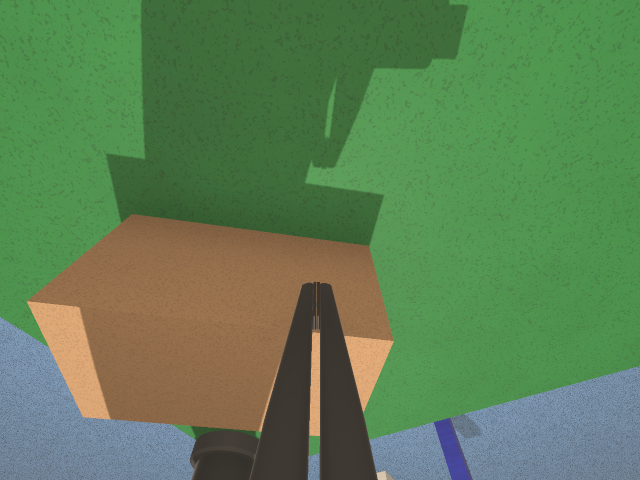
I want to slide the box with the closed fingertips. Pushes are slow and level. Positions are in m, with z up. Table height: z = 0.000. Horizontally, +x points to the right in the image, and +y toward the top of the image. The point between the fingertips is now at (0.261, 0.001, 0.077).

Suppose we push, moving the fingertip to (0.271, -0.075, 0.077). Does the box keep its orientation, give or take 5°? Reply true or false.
false
